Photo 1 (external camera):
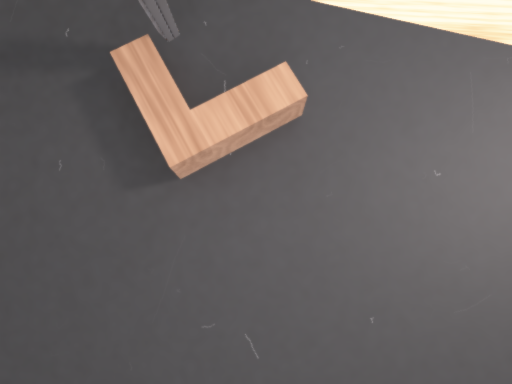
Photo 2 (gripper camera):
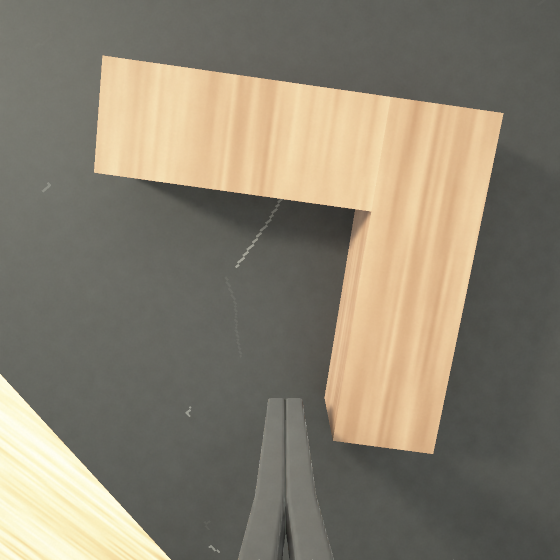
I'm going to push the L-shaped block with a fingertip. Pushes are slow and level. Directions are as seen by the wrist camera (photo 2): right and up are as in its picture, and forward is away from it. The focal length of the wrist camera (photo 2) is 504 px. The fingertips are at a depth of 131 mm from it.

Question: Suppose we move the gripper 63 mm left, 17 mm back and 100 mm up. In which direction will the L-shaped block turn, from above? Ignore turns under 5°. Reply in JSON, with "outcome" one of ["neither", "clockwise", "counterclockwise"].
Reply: {"outcome": "clockwise"}
